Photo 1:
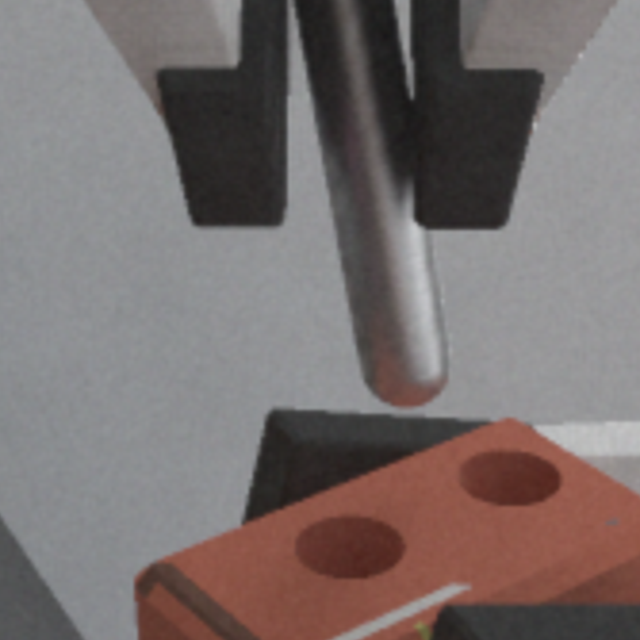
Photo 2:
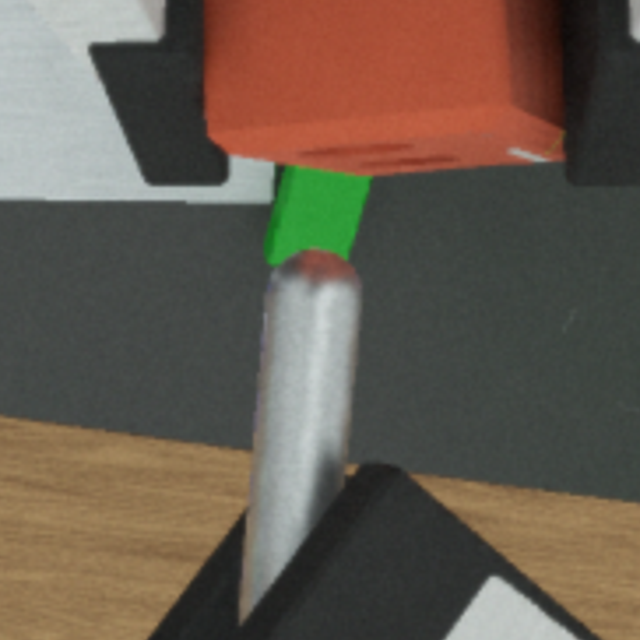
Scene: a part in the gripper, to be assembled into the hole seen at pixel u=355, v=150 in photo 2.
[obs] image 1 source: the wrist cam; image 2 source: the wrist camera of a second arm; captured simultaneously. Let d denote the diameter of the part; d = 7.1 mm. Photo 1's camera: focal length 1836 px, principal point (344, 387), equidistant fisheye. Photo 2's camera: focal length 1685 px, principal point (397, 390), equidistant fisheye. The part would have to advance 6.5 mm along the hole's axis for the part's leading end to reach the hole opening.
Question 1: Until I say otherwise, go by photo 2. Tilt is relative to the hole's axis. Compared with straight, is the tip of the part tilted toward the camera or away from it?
The tip is tilted 7° toward the camera.
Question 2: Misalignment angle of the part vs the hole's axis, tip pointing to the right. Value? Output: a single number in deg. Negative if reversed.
+10
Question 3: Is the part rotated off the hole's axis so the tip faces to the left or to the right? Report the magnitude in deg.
right, 10°
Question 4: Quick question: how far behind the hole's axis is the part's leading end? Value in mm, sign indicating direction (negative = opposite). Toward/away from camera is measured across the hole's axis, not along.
+7.0
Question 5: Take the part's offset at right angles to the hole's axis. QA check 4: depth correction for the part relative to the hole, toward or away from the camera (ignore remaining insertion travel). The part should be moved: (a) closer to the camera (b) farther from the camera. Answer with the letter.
a
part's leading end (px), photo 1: (413, 403)
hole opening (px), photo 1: (509, 477)
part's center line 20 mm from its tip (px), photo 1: (370, 152)
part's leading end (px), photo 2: (319, 249)
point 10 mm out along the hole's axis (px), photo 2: (365, 295)
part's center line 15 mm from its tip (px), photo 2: (300, 449)
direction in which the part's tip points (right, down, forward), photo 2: [0.10, -0.98, -0.18]
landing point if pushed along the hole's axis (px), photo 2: (312, 161)
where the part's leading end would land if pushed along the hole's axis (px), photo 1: (411, 475)
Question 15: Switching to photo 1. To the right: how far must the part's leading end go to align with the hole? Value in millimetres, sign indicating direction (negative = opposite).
+7.6
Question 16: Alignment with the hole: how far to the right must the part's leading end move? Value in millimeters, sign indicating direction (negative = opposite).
+7.6
